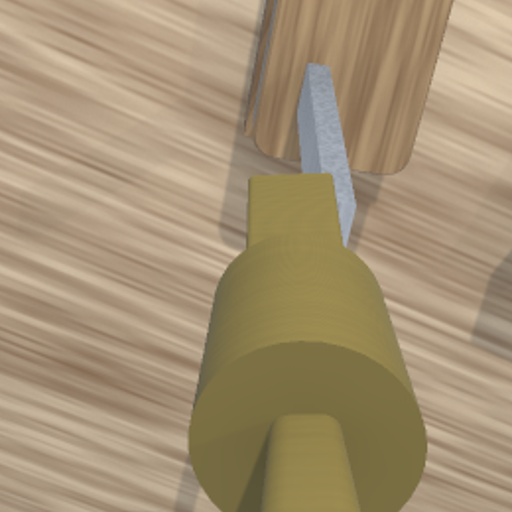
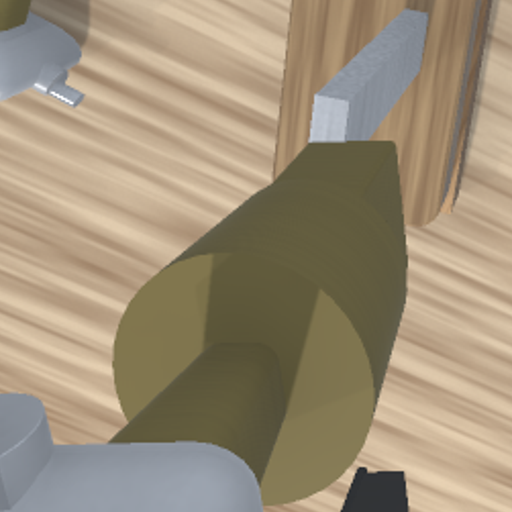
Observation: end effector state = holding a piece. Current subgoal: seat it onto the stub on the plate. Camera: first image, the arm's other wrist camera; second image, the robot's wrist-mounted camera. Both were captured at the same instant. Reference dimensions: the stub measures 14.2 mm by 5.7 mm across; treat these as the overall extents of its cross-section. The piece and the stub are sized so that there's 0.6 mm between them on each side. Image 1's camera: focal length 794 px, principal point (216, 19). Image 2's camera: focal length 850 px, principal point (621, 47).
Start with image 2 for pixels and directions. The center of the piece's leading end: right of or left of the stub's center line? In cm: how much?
right, 0.73 cm
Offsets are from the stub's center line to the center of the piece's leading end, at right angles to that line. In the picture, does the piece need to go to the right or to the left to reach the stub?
It needs to go to the left.
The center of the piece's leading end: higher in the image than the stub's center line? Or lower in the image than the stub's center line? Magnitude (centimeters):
lower, 0.79 cm
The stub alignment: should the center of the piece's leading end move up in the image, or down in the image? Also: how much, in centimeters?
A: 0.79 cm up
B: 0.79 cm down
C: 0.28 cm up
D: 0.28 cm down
A
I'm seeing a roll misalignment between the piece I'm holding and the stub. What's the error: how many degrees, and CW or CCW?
13.2° CCW
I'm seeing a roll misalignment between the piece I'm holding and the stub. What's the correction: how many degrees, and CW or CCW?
13.2° CW
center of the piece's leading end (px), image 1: (293, 230)
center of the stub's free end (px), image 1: (332, 236)
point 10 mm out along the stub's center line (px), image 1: (337, 271)
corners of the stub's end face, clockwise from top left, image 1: (325, 200), (356, 205), (340, 270), (310, 265)
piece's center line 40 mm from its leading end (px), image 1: (305, 429)
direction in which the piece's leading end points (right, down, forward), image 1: [0.05, -0.35, 0.93]
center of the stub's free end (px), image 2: (327, 138)
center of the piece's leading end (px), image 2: (359, 206)
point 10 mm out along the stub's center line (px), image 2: (305, 162)
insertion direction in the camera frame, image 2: [-0.01, -0.27, 0.96]
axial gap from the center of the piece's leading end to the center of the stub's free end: 0.92 cm
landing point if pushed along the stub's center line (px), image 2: (375, 181)
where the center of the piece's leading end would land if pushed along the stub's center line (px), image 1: (291, 199)
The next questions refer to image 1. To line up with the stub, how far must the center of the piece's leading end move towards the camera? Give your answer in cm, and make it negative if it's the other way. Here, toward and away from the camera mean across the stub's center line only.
-0.83
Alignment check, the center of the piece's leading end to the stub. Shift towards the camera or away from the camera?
away
